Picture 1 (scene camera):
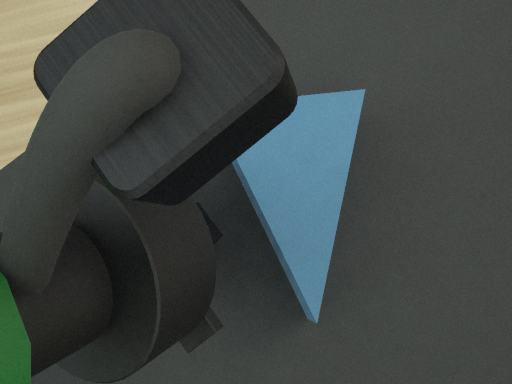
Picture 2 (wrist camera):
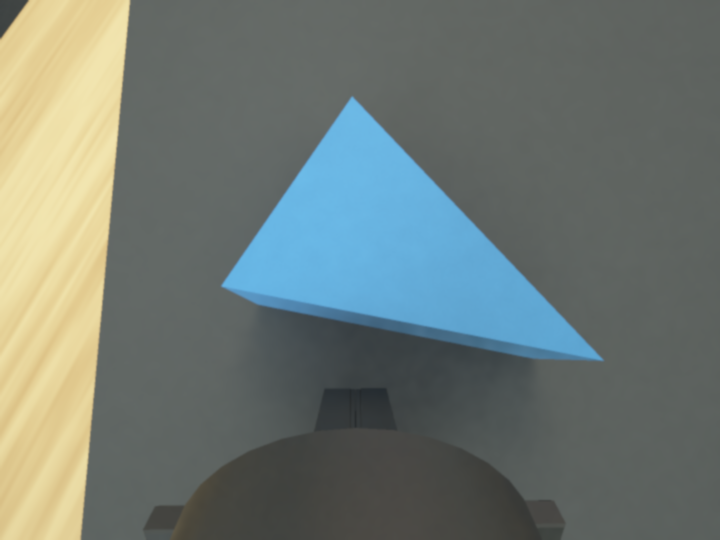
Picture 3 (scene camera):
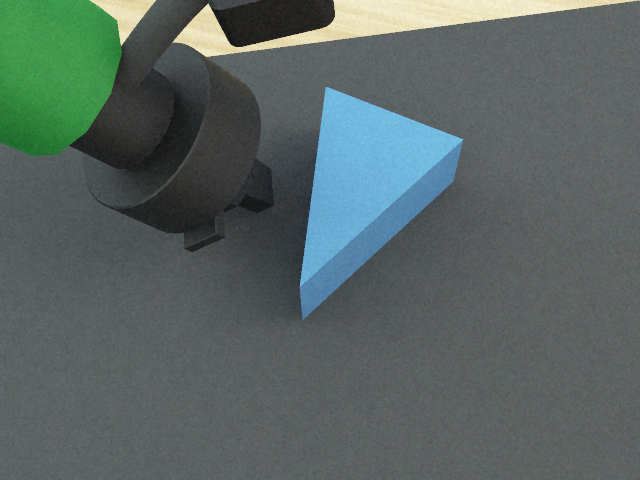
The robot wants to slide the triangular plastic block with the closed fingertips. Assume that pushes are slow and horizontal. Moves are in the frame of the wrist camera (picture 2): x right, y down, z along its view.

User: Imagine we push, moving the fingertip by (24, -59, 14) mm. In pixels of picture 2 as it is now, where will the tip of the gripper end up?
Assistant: (417, 236)

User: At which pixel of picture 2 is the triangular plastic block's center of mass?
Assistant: (383, 257)

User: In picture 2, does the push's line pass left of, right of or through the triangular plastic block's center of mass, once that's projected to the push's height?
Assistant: Right of it

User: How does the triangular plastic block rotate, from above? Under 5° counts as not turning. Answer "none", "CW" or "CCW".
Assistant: CCW

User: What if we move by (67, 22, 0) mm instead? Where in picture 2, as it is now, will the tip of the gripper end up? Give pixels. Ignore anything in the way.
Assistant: (549, 466)

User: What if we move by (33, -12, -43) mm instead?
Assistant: (497, 414)

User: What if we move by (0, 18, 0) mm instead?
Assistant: (355, 454)

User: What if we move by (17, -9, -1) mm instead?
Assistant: (404, 374)
